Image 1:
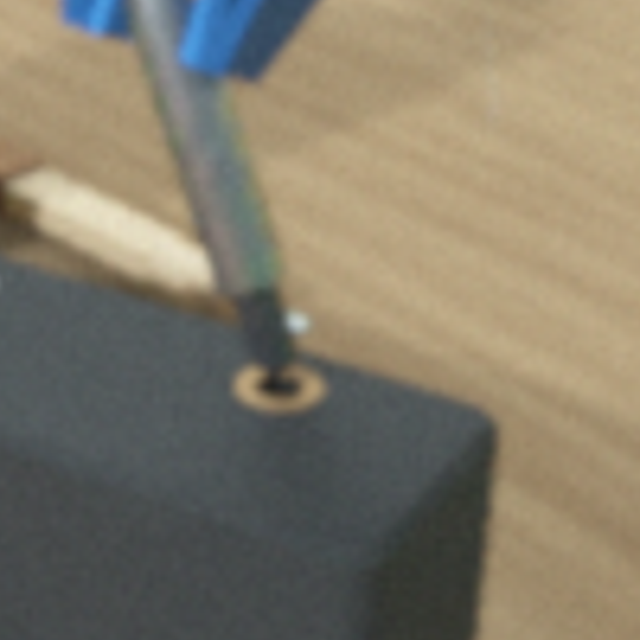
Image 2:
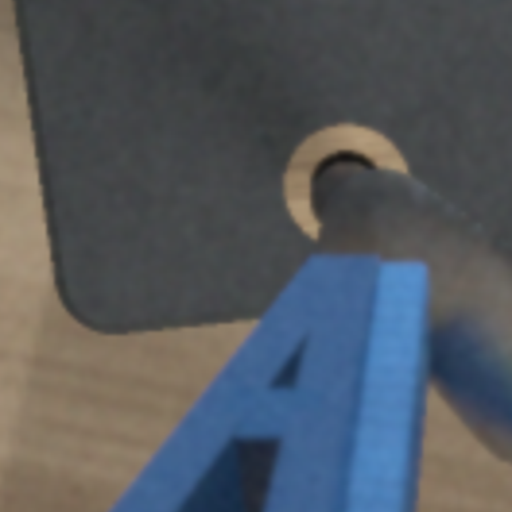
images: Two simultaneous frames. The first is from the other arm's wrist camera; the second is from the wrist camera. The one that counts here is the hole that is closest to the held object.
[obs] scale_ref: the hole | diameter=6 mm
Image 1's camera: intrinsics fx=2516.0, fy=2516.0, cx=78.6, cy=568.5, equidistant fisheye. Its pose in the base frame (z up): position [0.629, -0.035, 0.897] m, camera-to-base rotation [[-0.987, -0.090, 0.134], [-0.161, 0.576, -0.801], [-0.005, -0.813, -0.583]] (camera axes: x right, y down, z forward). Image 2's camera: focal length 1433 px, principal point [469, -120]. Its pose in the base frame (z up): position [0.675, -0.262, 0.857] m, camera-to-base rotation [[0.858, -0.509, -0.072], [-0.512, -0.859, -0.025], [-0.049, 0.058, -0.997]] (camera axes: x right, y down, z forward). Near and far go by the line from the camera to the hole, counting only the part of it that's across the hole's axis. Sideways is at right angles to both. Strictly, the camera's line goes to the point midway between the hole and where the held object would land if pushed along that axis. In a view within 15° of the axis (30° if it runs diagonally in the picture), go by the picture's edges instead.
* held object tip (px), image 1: [280, 366]
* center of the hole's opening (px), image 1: [279, 386]
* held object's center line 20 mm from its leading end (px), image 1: [228, 206]
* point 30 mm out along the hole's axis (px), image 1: [289, 152]
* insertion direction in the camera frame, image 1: [0.01, 0.81, 0.58]
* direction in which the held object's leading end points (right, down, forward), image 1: [0.32, 0.86, 0.39]
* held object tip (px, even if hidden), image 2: [342, 196]
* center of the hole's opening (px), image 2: [347, 187]
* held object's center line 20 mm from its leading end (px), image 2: [414, 260]
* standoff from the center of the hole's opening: 2.7 mm
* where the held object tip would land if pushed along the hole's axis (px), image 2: [347, 186]
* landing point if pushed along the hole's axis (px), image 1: [279, 386]
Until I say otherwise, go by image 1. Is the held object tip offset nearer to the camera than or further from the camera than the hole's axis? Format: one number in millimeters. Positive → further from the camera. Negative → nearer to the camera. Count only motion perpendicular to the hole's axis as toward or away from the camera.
0.0
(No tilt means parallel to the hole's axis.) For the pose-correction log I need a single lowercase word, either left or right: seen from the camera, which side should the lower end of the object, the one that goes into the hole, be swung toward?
left
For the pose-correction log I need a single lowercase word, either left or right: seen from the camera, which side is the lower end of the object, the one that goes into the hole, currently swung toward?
right
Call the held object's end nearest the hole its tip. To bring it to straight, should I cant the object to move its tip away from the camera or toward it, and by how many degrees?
Tip away from the camera, 10°
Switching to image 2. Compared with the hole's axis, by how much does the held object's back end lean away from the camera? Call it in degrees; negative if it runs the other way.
-13
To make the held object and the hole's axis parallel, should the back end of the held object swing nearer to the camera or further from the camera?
further
